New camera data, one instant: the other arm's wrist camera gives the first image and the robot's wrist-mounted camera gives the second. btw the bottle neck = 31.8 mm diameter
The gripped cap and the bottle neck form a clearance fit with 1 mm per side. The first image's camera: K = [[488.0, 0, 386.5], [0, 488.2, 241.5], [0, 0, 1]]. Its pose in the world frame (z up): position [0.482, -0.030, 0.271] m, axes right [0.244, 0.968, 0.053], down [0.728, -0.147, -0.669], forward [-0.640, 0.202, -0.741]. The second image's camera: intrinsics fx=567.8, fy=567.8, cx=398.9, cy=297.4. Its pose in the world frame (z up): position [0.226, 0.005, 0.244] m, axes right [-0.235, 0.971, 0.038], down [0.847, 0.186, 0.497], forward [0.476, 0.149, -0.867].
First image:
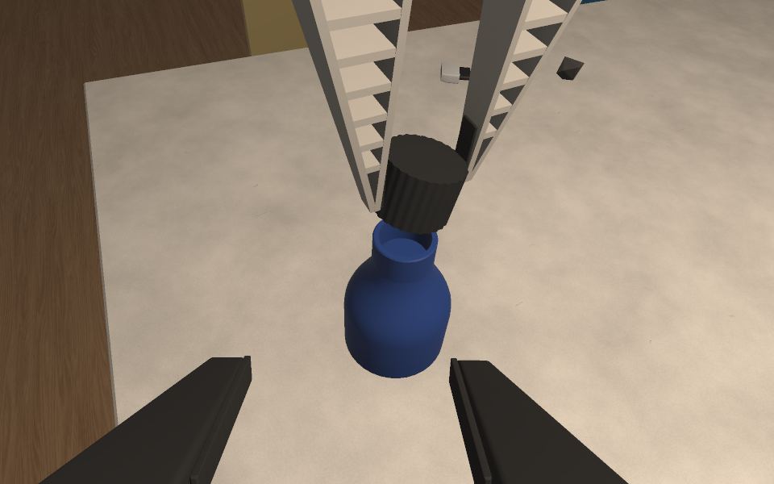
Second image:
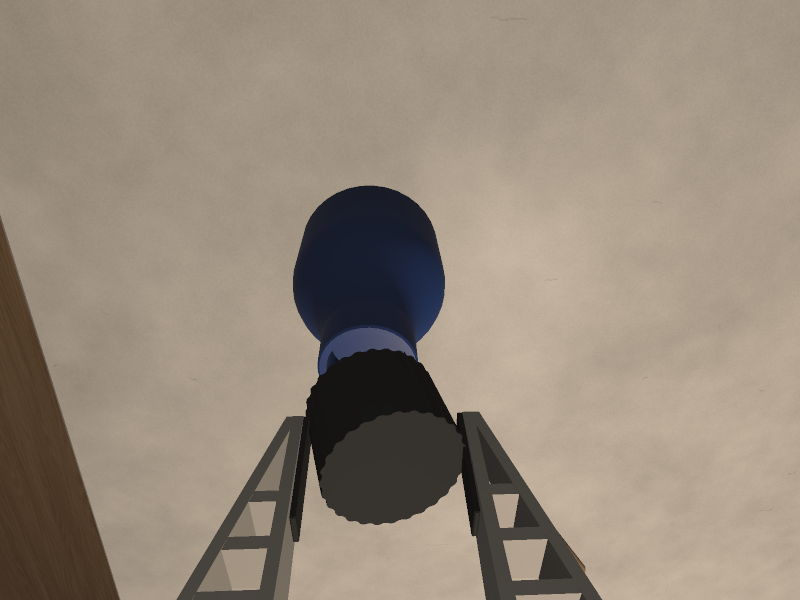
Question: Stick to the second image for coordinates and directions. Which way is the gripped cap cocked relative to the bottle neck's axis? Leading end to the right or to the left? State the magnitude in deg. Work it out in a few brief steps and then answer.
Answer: Leading end at [370, 403]
20 mm back along its center line: [388, 451]
If it were straight, that would be at [370, 454]
The difference has a component of 17.6 px to the right
At about 3.91 px/mm, that's 17.6 / 3.91 = 4.5 mm
Its tail end leans asin(4.5 / 20) = 13° that way, so its leading end points to the left
Final answer: 13 degrees left
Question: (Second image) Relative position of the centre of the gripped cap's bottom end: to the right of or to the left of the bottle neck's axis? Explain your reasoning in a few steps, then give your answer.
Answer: Leading end at [370, 403], bottle neck at [368, 368]
Gap along the axis ≈ 18.0 mm
Pushed straight on, it lands at [371, 365]
Its miss has a component of 3.1 px to the right
Scale that way ≈ 3.19 px/mm
Offset = 3.1 / 3.19 = 1.0 mm
Final answer: Right
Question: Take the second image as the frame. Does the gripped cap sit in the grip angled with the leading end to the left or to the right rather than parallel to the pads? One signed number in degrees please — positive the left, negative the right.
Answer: 13
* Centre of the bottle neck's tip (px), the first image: [405, 236]
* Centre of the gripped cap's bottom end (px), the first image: [409, 207]
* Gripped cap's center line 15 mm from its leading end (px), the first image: [418, 180]
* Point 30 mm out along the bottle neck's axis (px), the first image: [411, 189]
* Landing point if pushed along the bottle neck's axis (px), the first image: [406, 234]
